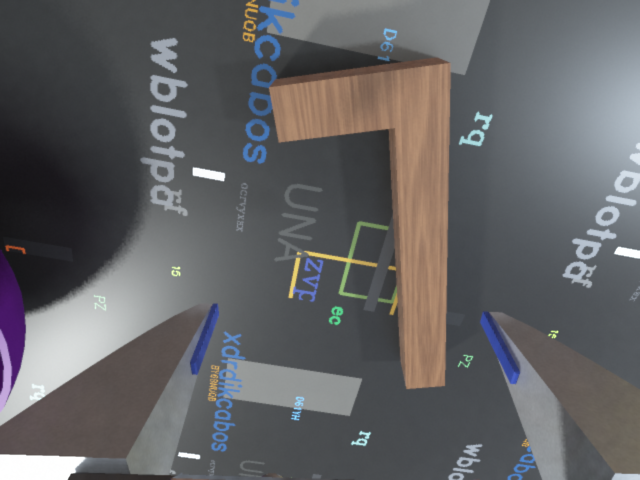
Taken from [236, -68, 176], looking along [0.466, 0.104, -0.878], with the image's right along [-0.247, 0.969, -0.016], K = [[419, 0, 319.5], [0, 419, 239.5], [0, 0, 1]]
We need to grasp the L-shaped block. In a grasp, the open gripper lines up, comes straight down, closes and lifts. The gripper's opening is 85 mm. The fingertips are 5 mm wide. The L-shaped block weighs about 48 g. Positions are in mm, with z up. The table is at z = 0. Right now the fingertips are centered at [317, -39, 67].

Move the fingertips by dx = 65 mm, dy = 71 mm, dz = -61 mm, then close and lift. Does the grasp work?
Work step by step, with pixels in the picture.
Open fingertips: [357, 359] and [514, 364]
Their height above the table: 7 mm
Way in: clear.
The fingers overlap it by 13 mm from their tips.
Width at the pads: 20 mm
Once gripped, the pads press on it about 5° from head-on.
Weight: about 48 g
Center of mass: [403, 220], 88 mm horizontally from the middle of where it's gripped
The pads can hold that.
Answer: Yes.

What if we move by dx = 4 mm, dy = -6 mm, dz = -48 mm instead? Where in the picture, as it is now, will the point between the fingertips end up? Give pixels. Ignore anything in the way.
[329, 245]

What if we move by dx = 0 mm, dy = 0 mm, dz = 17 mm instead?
[352, 350]

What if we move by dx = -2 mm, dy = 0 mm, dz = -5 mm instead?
[350, 298]

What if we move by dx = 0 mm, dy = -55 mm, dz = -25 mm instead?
[202, 237]
